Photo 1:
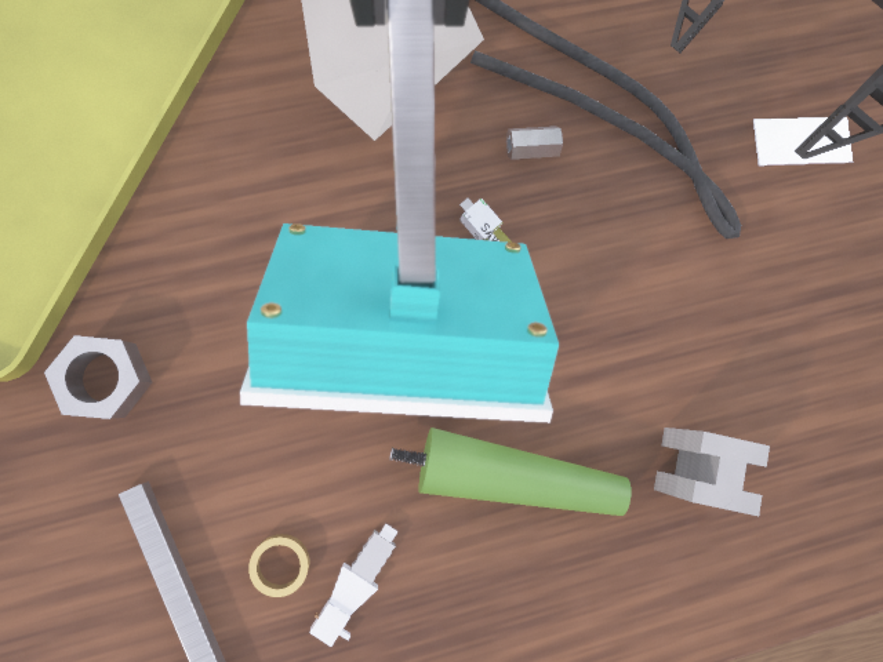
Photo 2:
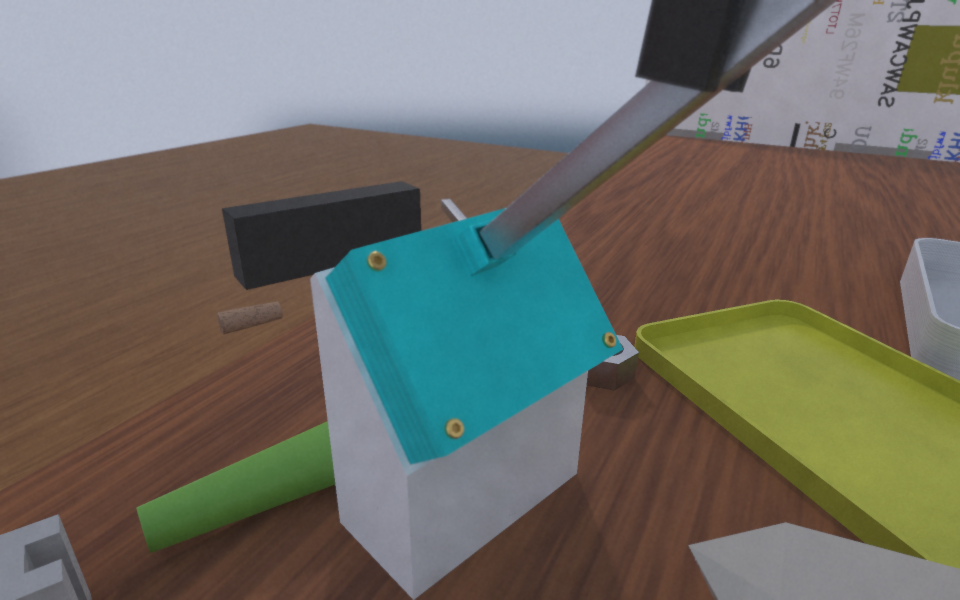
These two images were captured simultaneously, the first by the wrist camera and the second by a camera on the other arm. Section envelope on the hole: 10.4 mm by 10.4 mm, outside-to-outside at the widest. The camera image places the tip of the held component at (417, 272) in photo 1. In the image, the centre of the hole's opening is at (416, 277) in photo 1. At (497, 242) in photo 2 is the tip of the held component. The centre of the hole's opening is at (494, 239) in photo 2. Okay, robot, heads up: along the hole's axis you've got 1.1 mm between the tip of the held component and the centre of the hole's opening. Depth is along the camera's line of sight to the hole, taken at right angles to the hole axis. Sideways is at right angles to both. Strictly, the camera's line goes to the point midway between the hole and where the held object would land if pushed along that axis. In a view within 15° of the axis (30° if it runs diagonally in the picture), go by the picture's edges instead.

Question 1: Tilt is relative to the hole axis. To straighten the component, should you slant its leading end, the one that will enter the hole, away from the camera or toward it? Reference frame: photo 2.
away
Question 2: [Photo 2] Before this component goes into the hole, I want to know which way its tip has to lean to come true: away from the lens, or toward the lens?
Away from the lens
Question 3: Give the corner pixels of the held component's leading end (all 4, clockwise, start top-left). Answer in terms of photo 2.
(479, 231), (499, 226), (515, 253), (494, 259)
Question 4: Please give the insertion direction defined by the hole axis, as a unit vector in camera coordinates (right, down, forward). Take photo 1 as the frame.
[-0.11, 0.83, 0.55]
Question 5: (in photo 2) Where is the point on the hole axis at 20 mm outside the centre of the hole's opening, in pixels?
(533, 211)
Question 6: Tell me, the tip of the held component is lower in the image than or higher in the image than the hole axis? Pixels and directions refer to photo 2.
Lower
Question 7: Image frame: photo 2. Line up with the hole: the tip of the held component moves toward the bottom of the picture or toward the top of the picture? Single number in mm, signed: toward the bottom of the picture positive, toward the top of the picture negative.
-1.3
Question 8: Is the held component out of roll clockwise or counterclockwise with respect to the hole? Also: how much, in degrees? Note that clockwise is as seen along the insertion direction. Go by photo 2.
0 deg
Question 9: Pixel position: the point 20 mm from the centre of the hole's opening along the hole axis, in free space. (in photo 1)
(423, 211)
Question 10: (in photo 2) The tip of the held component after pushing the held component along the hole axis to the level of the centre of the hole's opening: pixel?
(495, 243)
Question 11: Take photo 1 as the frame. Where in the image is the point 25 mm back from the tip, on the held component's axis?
(415, 190)
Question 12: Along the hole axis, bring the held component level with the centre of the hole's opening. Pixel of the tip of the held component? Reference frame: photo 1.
(417, 275)
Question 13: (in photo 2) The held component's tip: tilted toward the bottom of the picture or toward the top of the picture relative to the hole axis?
Down
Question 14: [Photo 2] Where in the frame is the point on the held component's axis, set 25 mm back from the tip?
(551, 197)
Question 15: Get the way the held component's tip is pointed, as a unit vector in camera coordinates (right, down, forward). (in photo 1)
[0.00, 0.78, 0.62]
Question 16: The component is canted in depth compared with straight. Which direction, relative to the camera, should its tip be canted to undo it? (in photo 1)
Toward the camera
